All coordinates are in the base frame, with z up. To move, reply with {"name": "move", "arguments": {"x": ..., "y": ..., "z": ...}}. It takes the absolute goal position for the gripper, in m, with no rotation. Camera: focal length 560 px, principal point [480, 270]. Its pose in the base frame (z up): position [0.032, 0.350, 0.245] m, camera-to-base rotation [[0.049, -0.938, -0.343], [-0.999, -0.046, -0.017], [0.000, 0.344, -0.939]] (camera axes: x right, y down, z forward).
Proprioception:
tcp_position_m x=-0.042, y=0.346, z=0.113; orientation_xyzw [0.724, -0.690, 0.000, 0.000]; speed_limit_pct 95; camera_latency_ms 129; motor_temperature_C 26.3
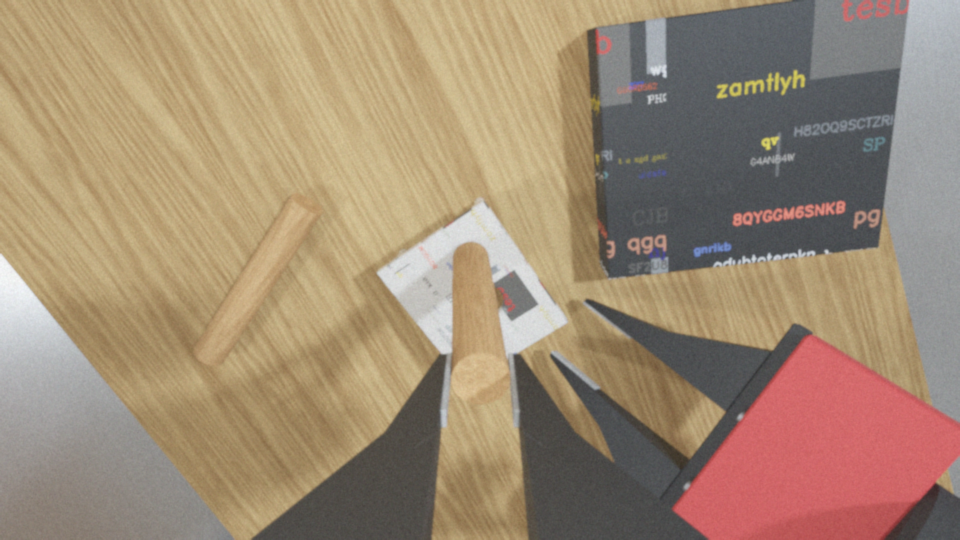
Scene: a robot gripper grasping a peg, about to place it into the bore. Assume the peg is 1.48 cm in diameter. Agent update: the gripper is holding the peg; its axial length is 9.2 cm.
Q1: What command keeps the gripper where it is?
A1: {"name": "move", "arguments": {"x": -0.042, "y": 0.346, "z": 0.113}}

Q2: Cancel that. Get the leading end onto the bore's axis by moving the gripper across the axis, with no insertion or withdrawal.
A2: {"name": "move", "arguments": {"x": -0.062, "y": 0.339, "z": 0.113}}
